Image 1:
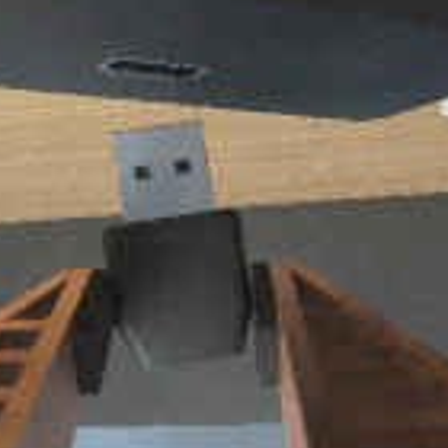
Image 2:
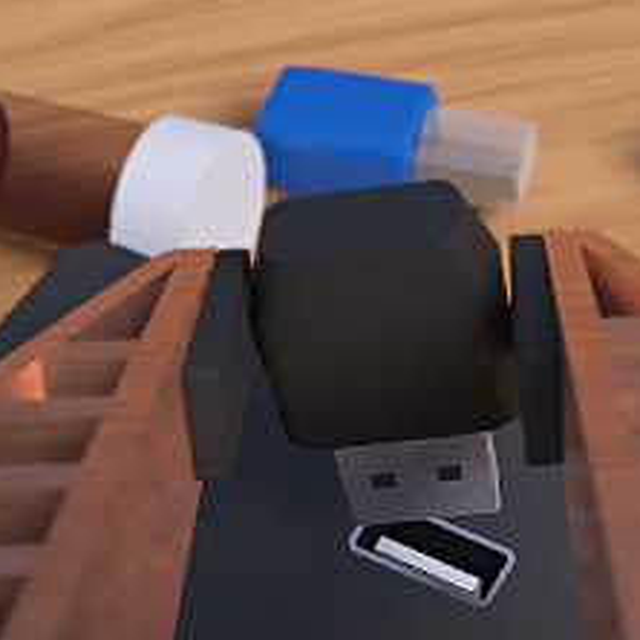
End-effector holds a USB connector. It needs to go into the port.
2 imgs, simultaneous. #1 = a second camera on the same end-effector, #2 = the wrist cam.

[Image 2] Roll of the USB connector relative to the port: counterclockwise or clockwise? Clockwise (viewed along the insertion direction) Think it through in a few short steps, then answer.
Across its leading end, its midline runs from [355, 507] to [499, 491]
Matched to the port, that would run from [365, 477] to [490, 522]
So it's rolled about 30° counterclockwise
Answer: Counterclockwise
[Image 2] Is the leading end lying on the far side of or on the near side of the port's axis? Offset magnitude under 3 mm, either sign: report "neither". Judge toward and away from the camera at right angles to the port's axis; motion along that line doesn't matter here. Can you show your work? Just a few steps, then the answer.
Image 2: leading end at [427, 499], port at [431, 550]
Image 1: leading end at [156, 127], port at [154, 68]
Let g be the gap along the axis, d the offset away from image 2's camera, and s the offset to the right in image 2
s ≈ 0.0 mm
In image 2 it looks 4.2 mm out along the axis: 0.54 g + 0.84 d = 4.2
In image 1 it looks 7.5 mm out along the axis: 0.97 g + 0.26 d + 0.03 s = 7.5
Solving: g = 7.7 mm, d = 0.0 mm
Answer: neither
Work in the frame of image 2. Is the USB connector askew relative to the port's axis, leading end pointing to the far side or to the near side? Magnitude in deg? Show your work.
If it were straight, the USB connector would be seen about 35° from end-on
It's seen about 39° from end-on
Its back end leans 39 - 35 = 4° to the far side, so its leading end points to the near side
Answer: 4° to the near side
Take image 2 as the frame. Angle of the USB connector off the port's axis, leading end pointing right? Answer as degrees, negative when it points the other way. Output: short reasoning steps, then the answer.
Leading end at [427, 499]
30 mm back along its center line: [361, 229]
If it were straight, that would be at [405, 247]
The difference has a component of 42.7 px left
At about 14.6 px/mm, that's 42.7 / 14.6 = 2.9 mm
Its back end leans asin(2.9 / 30) = 6° that way, so its leading end points right
Answer: 6
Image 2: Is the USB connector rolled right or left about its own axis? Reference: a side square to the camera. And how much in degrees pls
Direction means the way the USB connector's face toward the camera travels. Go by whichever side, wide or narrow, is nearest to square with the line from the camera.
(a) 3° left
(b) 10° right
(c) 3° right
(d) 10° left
d
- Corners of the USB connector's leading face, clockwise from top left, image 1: [109, 132], [201, 119], [202, 123], [113, 136]
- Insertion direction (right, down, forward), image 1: [-0.05, -1.00, -0.02]
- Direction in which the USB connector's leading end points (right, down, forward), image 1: [-0.14, -0.99, -0.09]
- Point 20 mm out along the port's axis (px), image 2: [418, 408]
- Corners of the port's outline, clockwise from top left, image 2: [382, 500], [510, 556], [482, 603], [352, 544]
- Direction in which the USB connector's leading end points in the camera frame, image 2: [0.11, 0.69, 0.72]
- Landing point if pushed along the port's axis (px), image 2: [431, 550]
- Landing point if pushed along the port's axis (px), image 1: [153, 69]
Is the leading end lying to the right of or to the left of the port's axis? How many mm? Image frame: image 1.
0.0 mm
